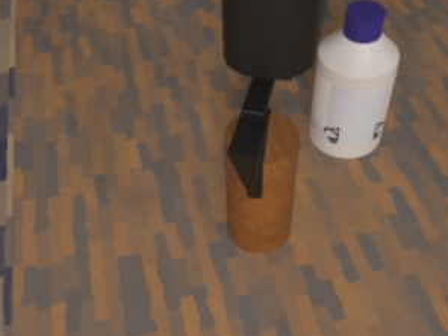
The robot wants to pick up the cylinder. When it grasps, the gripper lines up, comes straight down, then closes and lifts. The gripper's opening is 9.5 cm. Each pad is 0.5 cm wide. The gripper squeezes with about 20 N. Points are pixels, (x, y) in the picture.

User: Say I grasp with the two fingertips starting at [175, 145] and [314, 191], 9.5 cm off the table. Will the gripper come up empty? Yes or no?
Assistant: Yes
